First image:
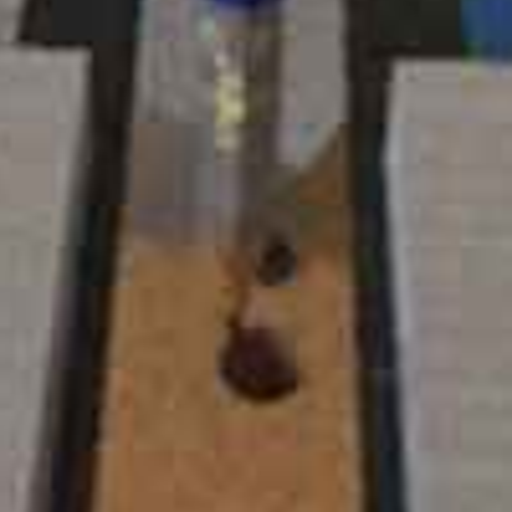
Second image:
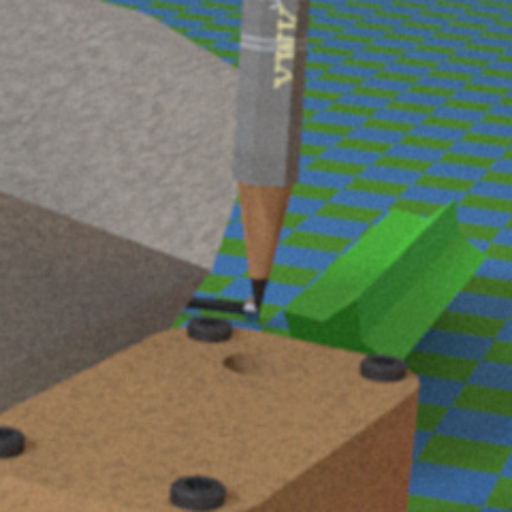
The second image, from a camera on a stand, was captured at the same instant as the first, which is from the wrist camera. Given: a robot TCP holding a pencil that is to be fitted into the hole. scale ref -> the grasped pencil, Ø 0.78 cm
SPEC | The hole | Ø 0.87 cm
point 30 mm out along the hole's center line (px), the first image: (264, 149)
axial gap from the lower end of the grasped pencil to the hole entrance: 8 mm
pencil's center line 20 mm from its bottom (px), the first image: (237, 176)
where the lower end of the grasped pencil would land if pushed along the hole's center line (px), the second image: (251, 374)

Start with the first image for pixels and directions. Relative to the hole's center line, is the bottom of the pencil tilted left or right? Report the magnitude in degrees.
1.4° left

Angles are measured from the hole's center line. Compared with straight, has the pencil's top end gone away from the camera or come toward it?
Away
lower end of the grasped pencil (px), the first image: (233, 335)
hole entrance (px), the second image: (258, 364)
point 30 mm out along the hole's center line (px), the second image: (279, 121)
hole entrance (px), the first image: (263, 362)

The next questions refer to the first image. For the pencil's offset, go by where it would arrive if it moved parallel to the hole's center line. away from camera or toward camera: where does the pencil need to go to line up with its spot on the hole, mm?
away from camera, 3 mm

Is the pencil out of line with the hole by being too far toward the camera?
Yes
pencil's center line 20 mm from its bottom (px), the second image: (268, 140)
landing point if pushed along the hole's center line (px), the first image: (233, 390)
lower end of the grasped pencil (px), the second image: (257, 308)

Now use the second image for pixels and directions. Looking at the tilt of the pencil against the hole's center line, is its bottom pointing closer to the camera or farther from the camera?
closer

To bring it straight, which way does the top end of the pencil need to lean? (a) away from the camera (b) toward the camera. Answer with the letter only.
b
